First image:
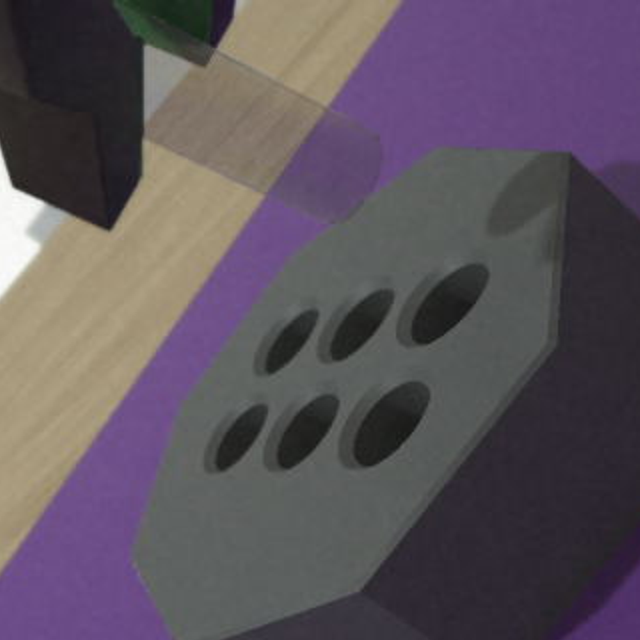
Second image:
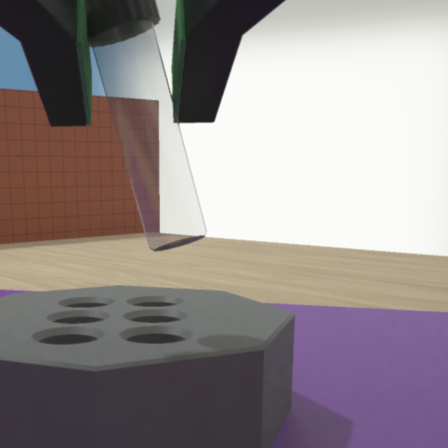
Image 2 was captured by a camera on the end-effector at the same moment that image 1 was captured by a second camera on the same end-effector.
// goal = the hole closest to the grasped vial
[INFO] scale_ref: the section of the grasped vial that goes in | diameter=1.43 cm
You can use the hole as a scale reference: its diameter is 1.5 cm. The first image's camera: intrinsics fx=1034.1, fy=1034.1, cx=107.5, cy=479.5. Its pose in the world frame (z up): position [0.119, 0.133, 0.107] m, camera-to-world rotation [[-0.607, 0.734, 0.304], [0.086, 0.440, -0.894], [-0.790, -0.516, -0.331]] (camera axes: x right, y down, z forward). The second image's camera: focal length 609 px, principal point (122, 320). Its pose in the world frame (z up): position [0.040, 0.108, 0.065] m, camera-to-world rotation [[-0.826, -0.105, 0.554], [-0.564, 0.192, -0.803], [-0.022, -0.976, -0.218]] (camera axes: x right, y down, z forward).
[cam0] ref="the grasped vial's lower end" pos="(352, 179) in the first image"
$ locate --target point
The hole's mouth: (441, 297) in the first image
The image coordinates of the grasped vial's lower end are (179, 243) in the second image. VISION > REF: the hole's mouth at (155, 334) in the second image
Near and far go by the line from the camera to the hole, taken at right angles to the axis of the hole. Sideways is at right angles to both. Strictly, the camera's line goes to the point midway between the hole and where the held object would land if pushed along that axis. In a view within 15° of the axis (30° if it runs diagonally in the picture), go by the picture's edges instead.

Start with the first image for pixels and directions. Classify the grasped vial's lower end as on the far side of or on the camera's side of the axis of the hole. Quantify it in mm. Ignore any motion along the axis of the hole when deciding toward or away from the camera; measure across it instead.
3.5 mm to the far side
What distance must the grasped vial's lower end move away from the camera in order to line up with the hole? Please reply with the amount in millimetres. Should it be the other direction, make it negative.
-3.5
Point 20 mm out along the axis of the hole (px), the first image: (348, 219)
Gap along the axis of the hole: 22.1 mm
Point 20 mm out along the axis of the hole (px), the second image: (154, 252)
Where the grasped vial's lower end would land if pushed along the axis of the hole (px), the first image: (455, 267)
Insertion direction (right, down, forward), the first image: [0.79, 0.52, 0.33]
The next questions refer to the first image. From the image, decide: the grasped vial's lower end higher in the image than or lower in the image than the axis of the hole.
Higher
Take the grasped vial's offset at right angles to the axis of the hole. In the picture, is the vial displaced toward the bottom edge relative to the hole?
No
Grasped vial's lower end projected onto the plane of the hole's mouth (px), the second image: (179, 333)
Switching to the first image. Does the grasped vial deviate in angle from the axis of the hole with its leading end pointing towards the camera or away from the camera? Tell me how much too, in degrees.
9° away
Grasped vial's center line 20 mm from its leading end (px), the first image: (239, 124)
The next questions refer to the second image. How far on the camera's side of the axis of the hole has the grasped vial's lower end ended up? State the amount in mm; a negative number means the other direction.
-0.5
